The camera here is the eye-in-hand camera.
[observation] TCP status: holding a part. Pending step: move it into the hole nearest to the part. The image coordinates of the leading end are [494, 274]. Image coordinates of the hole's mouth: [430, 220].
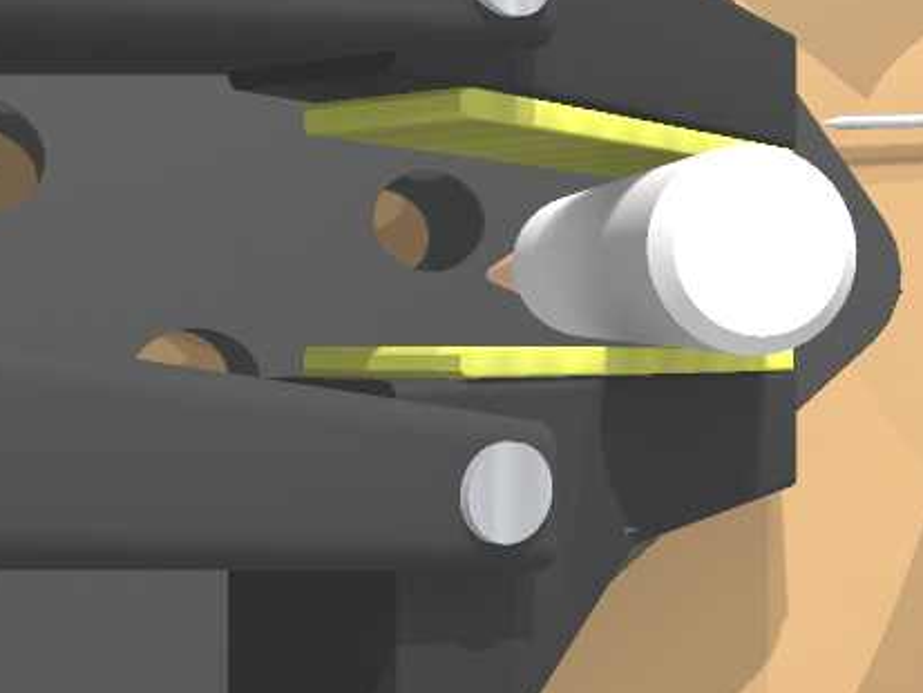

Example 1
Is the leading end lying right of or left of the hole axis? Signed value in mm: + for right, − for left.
0.5
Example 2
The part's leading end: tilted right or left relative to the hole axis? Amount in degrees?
7.2 deg right
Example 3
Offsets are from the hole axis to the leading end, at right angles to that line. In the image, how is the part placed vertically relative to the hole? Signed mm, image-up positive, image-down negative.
-7.2 mm
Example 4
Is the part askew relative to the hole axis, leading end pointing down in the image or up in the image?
Up
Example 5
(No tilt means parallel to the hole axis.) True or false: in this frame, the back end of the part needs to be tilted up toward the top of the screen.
True
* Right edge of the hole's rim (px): [485, 223]
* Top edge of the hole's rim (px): [430, 169]
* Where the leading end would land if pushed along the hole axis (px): [435, 283]
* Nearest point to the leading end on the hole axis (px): [489, 204]
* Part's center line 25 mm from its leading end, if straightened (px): [574, 263]
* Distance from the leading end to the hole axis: 7.2 mm
